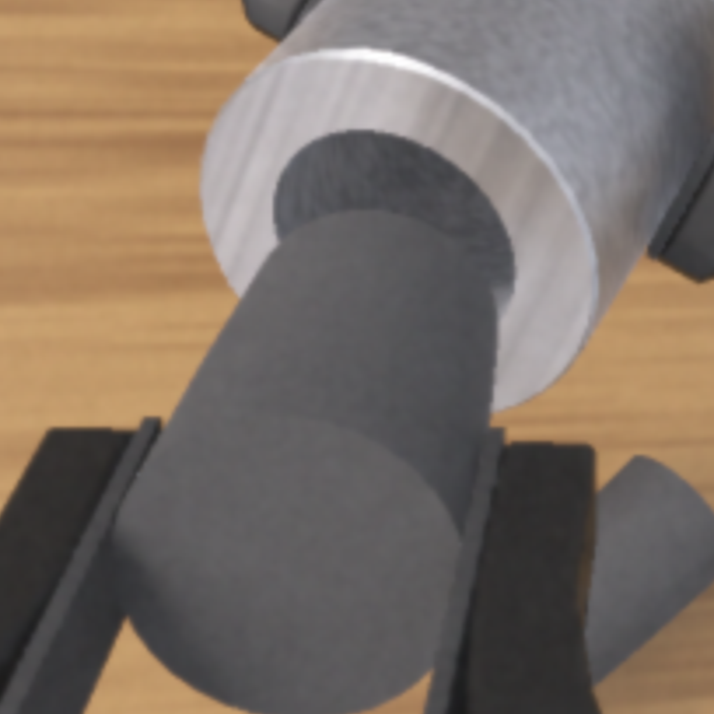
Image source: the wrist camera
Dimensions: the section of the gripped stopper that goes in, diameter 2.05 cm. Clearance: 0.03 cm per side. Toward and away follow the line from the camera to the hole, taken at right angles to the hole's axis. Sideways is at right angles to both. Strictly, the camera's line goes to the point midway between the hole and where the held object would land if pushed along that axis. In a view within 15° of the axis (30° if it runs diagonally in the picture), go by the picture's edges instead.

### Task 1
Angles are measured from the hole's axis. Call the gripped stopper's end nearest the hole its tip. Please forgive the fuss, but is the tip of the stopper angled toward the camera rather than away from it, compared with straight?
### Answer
No
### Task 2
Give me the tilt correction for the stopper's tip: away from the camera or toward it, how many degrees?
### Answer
Toward the camera, 16.9°
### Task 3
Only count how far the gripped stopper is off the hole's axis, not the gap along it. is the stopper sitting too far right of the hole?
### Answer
yes
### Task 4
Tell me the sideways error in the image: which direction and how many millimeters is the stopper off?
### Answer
Right, 2.6 mm
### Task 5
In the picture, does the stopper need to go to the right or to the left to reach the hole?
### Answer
It needs to go to the left.
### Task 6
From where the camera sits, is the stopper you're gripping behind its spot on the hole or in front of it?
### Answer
In front
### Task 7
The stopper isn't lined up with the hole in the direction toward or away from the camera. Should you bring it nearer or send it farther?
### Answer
Farther
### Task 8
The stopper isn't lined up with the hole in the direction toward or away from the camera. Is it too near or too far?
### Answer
Too near
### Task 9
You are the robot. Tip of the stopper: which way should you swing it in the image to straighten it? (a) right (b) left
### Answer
a
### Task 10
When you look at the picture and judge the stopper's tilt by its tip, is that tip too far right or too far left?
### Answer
The tip is too far left.
